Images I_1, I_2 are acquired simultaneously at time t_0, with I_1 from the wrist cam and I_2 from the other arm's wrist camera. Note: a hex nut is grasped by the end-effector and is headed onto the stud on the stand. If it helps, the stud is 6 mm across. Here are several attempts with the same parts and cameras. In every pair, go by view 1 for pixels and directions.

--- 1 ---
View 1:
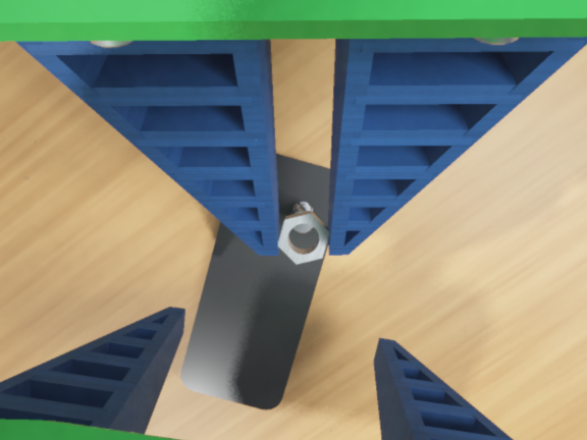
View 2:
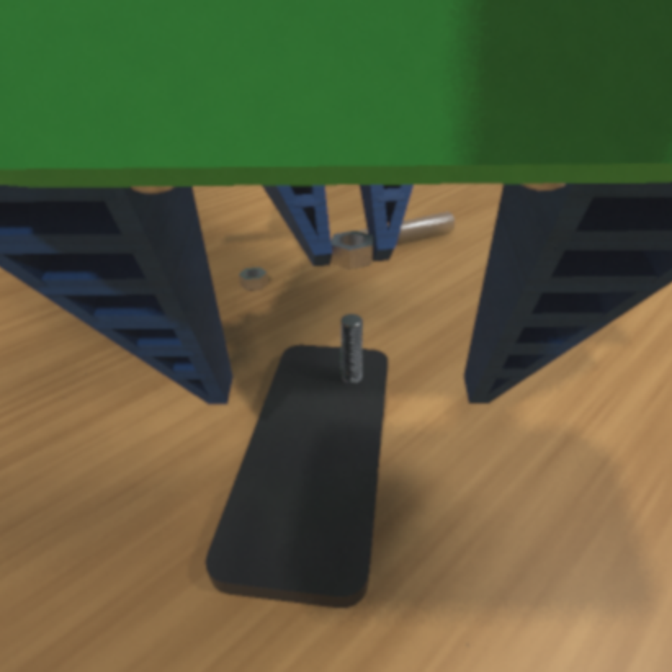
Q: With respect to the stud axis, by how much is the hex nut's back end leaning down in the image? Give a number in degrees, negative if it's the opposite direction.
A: 0
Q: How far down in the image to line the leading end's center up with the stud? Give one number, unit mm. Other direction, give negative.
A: -0.1
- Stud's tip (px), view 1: [302, 222]

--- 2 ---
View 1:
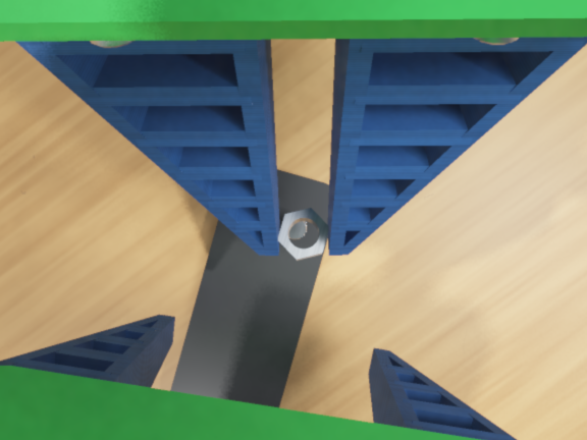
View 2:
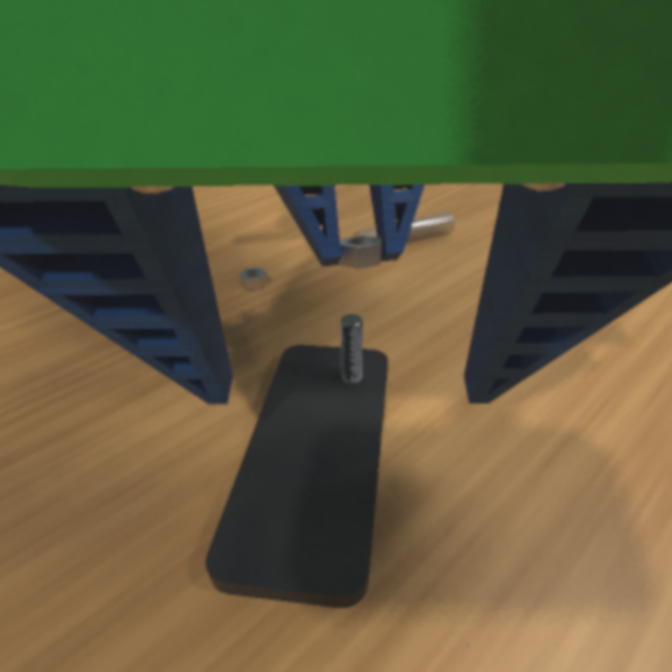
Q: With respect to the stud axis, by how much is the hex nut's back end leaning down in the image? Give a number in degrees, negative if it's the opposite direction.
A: -10
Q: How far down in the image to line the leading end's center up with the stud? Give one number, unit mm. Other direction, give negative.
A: -0.8
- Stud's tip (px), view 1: [294, 228]

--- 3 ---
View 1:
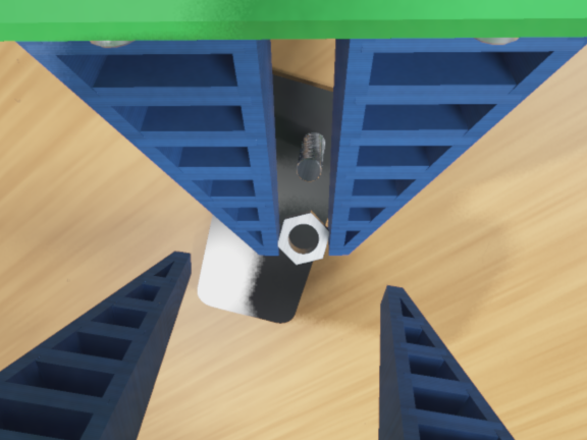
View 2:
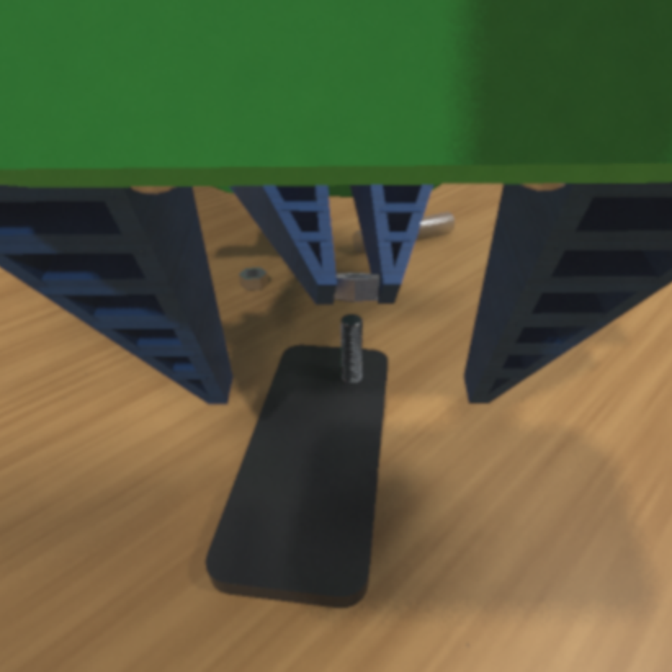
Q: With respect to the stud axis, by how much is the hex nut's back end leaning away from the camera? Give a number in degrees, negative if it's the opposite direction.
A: -20
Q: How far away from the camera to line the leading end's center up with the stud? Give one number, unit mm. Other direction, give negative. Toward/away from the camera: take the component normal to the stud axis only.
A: -9.9
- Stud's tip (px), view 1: [308, 170]
